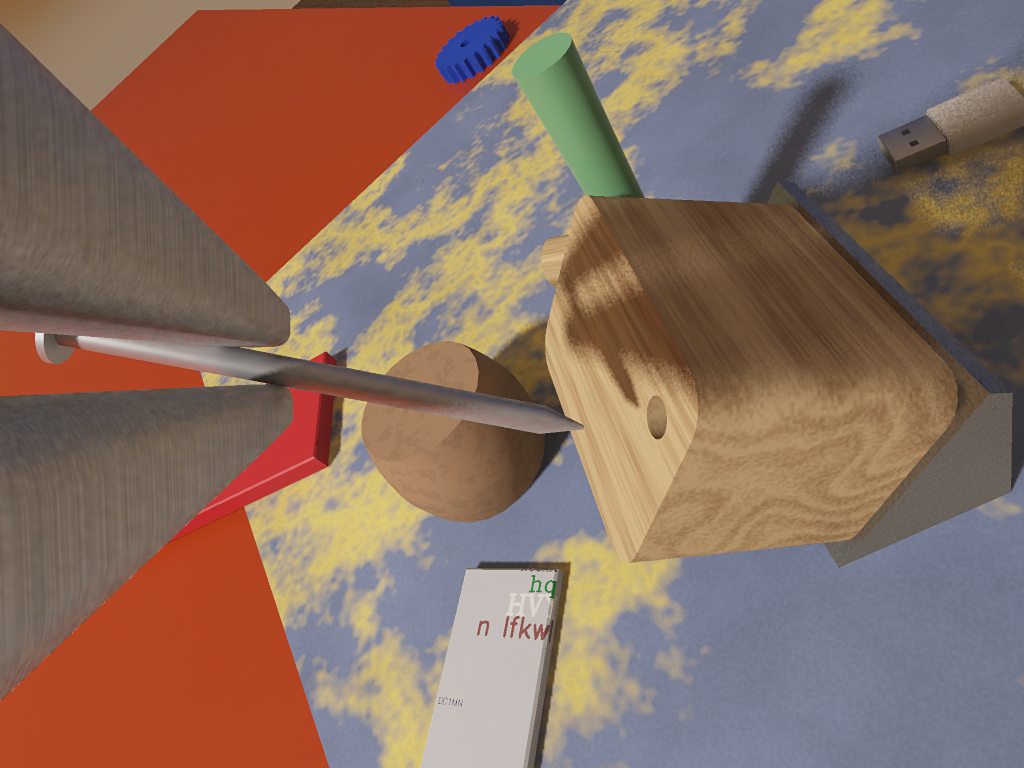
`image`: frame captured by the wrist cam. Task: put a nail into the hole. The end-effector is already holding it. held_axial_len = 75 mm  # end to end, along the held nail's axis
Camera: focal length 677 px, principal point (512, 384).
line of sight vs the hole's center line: 64°
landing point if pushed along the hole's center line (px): (656, 423)
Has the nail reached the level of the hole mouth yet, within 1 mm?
no
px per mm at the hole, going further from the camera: 2.9
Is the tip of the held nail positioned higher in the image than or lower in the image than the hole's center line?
lower
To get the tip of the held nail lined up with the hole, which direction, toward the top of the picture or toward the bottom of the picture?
up
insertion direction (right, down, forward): [0.97, -0.03, 0.25]
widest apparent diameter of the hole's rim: 44 px
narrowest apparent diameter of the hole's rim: 20 px
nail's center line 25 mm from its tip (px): (419, 396)
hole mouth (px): (656, 417)
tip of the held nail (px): (583, 427)
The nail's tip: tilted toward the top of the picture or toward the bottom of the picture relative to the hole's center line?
down
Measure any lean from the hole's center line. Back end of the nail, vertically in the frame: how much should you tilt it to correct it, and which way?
13°, down
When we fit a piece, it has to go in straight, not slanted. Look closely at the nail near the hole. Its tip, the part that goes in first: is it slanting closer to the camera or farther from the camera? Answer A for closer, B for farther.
A
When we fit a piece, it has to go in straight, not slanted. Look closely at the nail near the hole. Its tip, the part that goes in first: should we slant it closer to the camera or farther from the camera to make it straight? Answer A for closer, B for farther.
B
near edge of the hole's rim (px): (666, 416)
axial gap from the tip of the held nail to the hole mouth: 12.1 mm
